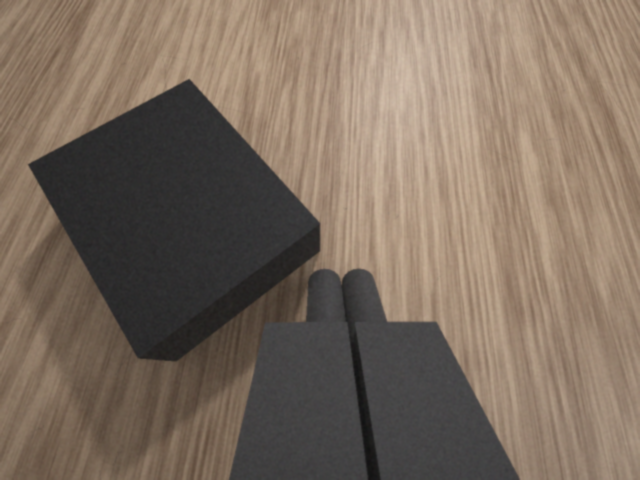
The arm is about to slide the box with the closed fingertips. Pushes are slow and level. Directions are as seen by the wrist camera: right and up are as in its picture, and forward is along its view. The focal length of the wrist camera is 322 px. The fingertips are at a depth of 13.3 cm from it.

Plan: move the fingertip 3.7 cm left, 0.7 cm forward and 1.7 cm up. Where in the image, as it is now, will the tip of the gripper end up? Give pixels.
(255, 247)

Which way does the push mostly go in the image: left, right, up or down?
left

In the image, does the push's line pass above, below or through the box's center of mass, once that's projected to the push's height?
Through it

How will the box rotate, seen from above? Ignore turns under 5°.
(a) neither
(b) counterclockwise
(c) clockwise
a
